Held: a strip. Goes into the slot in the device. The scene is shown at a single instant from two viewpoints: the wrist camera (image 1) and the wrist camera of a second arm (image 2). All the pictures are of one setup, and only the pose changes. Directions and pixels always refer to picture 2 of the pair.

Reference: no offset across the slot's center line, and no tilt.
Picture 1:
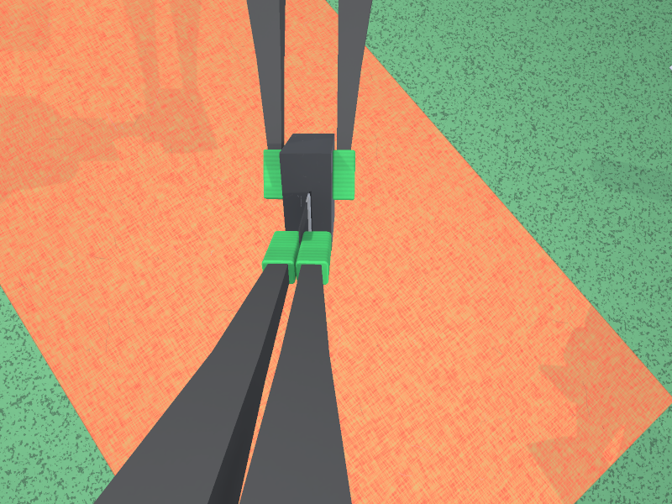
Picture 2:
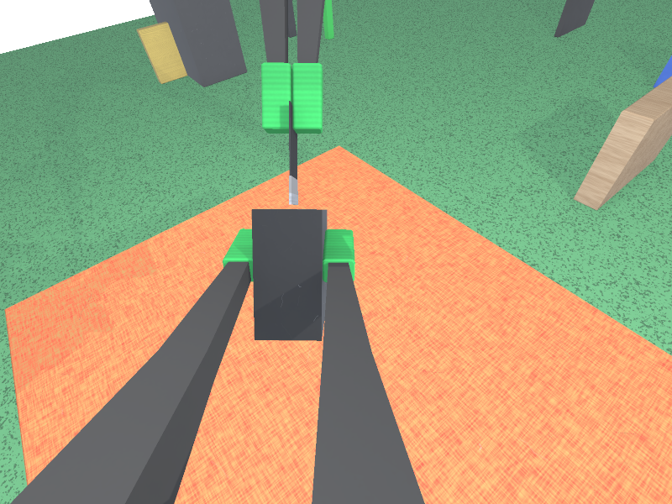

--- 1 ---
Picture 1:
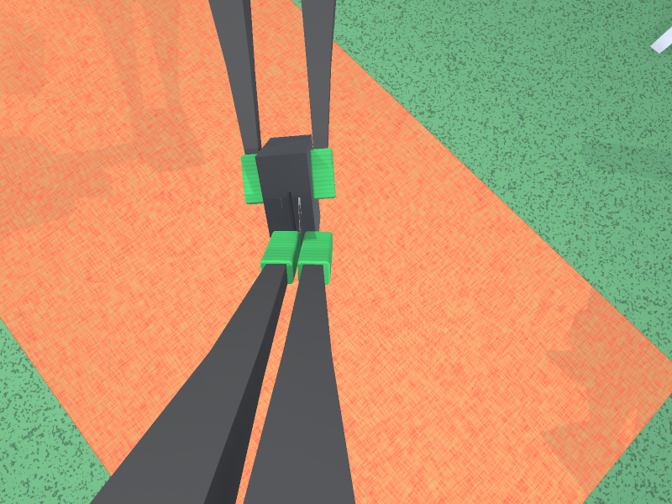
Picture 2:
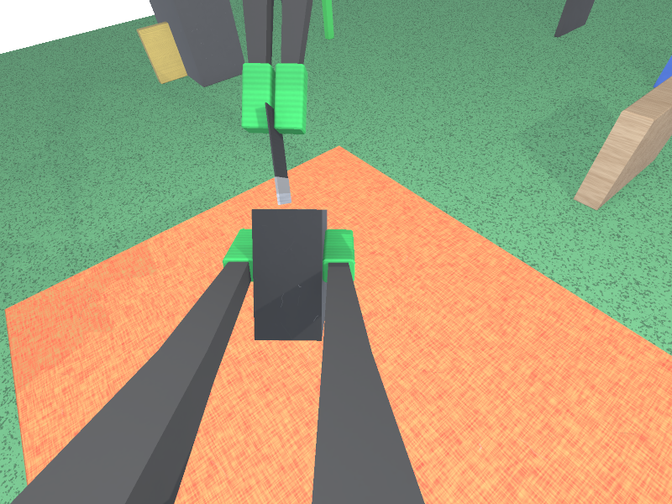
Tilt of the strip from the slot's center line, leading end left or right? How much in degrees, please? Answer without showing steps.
7 degrees right
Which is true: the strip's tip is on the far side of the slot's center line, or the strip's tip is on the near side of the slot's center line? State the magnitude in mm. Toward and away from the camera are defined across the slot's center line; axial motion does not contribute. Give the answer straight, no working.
2 mm to the far side
